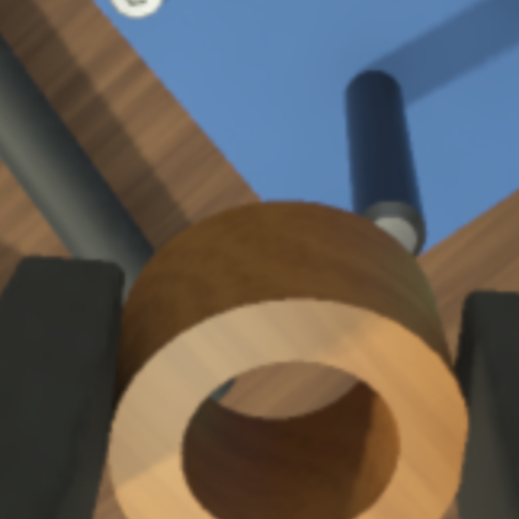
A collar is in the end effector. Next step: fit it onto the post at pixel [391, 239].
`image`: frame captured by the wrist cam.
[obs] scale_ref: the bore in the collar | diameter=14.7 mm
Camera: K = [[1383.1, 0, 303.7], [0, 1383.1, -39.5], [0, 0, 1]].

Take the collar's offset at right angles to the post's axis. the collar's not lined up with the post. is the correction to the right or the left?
to the right

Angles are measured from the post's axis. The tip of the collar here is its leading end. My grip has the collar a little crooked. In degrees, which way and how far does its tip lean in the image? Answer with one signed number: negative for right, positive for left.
4°

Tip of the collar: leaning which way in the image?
Left

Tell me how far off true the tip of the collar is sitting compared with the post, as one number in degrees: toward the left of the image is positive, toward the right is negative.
4°

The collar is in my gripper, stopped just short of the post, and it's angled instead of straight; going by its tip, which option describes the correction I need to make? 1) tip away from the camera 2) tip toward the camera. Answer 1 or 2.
1

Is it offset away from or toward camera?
Toward

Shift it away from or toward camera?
Away
